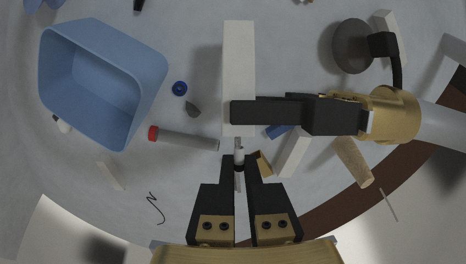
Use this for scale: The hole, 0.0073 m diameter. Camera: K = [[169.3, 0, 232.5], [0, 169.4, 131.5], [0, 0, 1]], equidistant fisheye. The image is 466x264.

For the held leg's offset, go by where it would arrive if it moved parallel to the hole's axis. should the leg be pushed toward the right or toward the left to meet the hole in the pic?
toward the right
